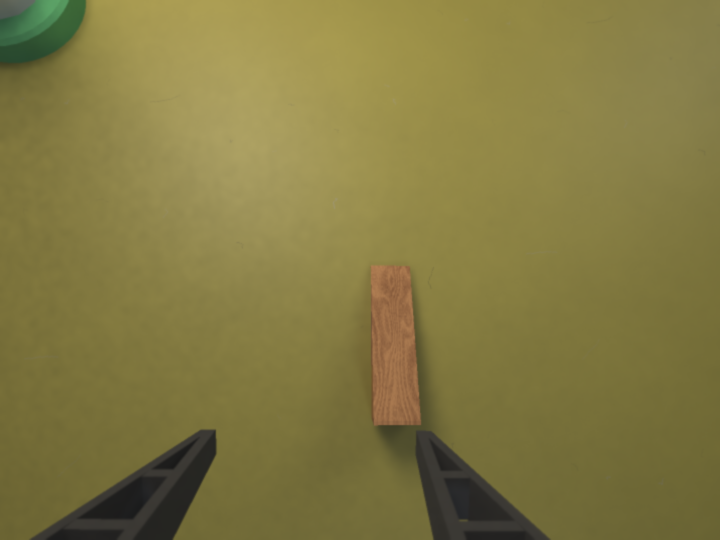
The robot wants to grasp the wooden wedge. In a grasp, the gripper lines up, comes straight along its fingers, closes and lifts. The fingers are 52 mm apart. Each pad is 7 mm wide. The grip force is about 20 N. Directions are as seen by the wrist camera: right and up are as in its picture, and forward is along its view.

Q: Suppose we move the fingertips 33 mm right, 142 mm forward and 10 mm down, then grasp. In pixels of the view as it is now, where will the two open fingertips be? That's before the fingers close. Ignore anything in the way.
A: (351, 366) and (442, 367)

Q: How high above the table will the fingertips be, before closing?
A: 19 mm

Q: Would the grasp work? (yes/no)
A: yes

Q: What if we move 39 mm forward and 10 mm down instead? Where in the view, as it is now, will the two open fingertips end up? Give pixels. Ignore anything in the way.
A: (251, 427) and (402, 428)

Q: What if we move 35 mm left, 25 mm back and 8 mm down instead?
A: (6, 527) and (261, 528)
